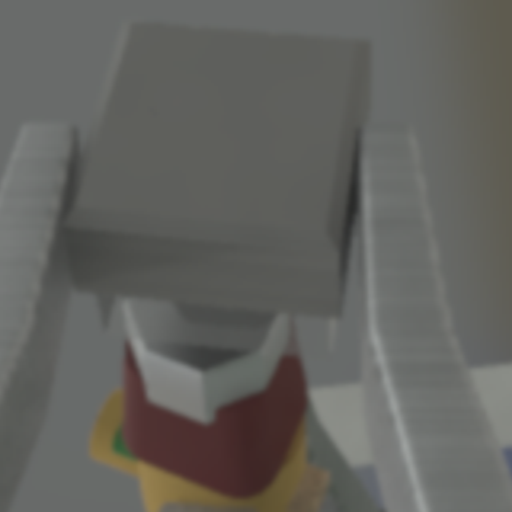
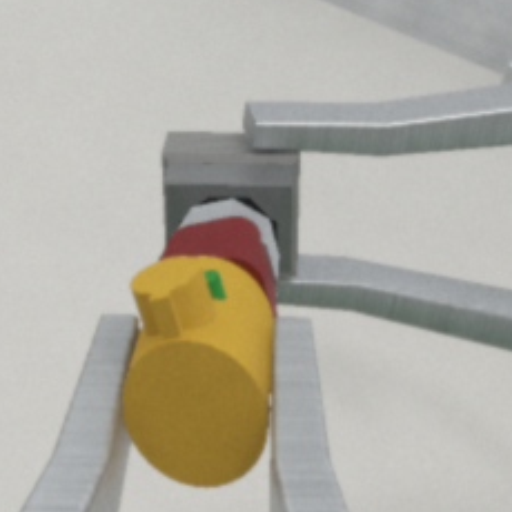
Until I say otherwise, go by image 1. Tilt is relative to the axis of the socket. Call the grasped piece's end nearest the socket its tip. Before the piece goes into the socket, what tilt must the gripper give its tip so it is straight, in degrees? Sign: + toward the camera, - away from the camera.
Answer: -2°
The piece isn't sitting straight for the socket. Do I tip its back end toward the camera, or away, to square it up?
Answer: Toward
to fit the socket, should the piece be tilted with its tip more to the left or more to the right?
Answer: left
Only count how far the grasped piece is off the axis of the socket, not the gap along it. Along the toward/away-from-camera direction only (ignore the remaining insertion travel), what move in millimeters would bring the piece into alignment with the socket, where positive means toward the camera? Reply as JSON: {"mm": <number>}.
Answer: {"mm": 1.3}
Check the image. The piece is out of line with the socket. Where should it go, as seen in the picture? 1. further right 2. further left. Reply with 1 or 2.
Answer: 1
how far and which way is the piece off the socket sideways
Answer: 4.3 mm left
